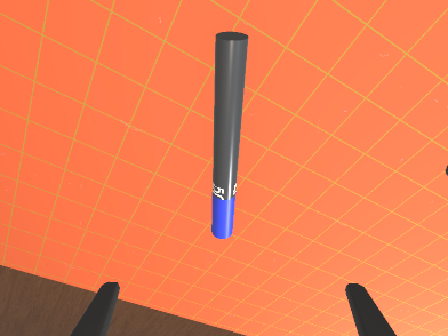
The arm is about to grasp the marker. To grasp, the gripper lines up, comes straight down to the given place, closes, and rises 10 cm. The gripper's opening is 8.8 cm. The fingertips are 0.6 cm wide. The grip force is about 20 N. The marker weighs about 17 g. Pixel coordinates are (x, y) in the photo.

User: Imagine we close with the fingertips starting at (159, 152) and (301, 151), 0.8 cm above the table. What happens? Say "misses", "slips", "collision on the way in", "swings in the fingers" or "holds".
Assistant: holds
